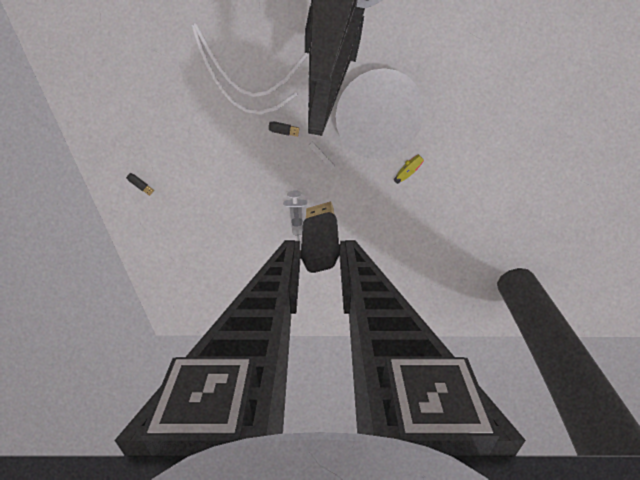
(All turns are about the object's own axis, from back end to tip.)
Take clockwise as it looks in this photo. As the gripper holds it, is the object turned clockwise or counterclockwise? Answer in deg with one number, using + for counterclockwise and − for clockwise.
18
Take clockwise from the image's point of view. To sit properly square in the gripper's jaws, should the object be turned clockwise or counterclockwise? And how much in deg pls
18° clockwise
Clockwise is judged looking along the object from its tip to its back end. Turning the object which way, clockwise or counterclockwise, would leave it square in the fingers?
Counterclockwise
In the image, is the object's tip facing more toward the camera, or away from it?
Away
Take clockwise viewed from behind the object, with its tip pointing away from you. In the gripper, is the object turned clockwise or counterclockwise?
Counterclockwise
